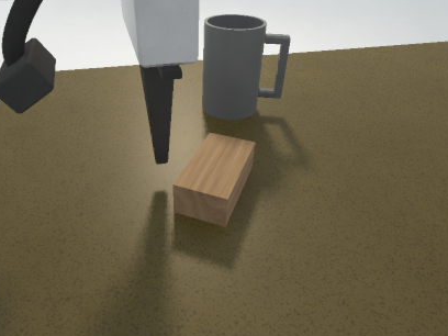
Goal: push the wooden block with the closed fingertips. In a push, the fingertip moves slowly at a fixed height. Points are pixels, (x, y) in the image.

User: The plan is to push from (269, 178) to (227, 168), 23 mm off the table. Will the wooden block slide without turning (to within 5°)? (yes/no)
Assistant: yes
